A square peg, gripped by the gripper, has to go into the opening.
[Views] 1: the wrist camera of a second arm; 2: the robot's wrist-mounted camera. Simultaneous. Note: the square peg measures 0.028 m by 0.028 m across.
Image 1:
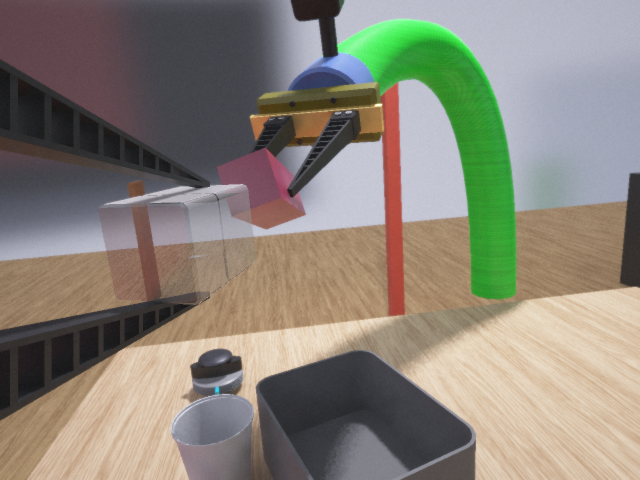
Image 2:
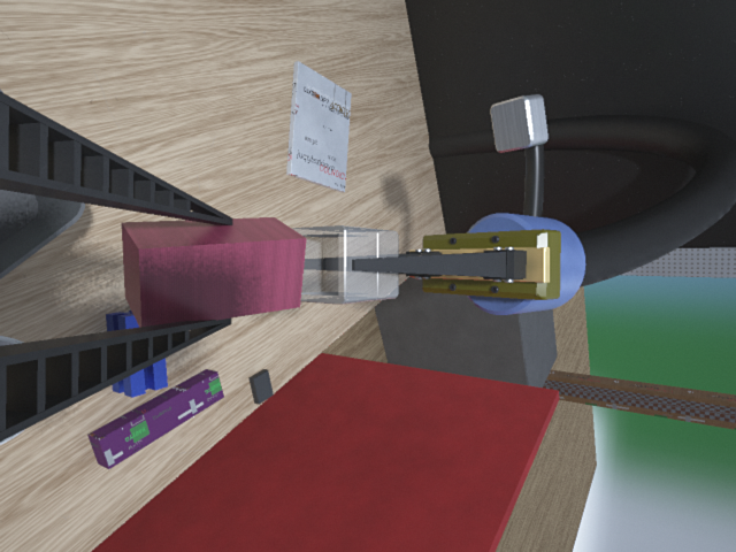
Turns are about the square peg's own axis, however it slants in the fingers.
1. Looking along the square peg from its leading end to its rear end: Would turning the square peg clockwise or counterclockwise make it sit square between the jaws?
clockwise

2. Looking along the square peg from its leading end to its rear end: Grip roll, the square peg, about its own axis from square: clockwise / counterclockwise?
counterclockwise

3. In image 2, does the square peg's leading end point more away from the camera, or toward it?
away
